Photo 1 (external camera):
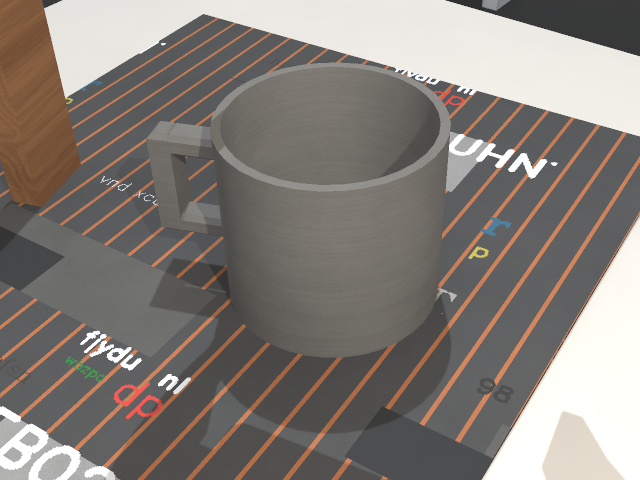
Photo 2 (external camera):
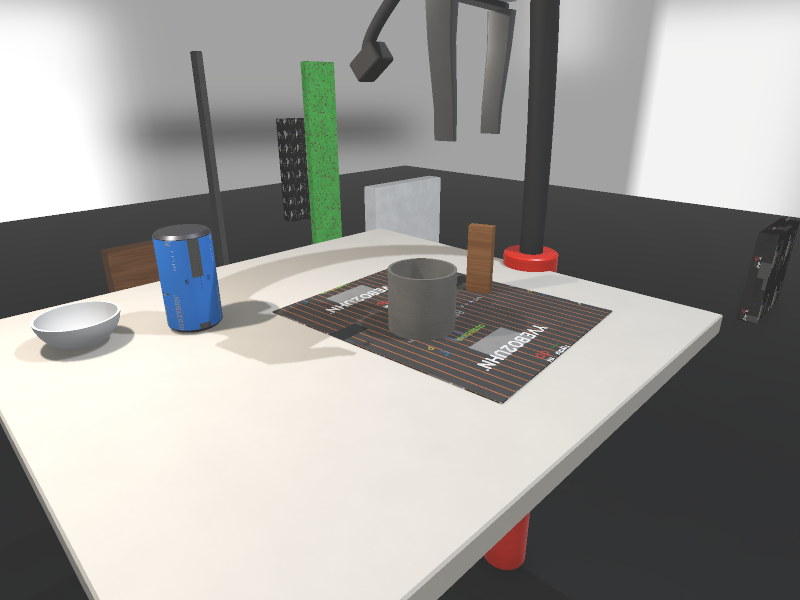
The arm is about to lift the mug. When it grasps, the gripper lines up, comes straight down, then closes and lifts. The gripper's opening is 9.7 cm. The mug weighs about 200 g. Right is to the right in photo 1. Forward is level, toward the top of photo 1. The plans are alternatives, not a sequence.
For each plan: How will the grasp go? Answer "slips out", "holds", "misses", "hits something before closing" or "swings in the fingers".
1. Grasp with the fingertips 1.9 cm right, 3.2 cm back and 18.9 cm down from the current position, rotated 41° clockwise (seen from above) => slips out
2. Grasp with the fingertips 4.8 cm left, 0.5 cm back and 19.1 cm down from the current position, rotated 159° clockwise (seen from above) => hits something before closing
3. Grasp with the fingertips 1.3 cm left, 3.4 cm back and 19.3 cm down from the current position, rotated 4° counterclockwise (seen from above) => holds
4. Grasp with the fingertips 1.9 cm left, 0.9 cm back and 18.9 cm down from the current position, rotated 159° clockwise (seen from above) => slips out
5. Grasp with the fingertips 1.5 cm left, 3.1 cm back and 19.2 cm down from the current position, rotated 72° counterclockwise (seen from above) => hits something before closing
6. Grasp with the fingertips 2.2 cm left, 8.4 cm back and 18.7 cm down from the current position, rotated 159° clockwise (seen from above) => slips out
